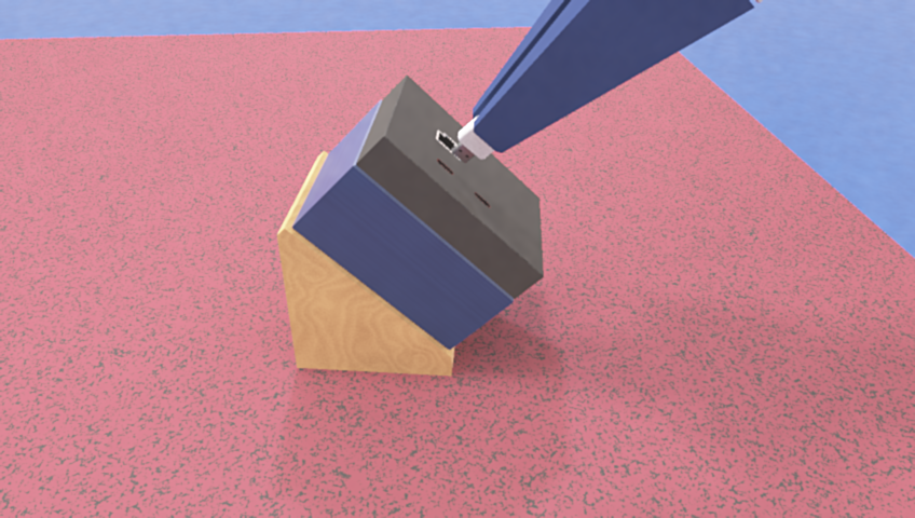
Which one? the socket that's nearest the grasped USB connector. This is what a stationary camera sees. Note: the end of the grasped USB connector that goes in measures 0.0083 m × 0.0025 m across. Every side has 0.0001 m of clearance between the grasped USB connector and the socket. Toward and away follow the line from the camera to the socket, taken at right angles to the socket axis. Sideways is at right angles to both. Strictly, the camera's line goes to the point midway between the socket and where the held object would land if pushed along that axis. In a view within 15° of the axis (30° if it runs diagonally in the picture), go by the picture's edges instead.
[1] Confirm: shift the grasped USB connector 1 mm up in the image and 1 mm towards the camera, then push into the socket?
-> No. Tilt the grasped USB connector's rear end 2° up in the image and 7° away from the camera, pivoting on its tip. Twist it 6° clockwise, as seen from its rear end. Then make that move, and guide it straight in.
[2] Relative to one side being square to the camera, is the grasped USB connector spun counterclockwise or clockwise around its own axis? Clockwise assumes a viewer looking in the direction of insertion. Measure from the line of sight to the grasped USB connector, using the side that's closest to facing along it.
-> Counterclockwise
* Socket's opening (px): (445, 166)
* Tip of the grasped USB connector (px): (458, 156)
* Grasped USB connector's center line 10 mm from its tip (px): (475, 141)
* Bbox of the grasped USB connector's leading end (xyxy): [450, 149, 465, 163]
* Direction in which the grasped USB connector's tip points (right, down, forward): [-0.68, 0.50, 0.54]
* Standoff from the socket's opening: 7 mm
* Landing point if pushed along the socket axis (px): (447, 167)
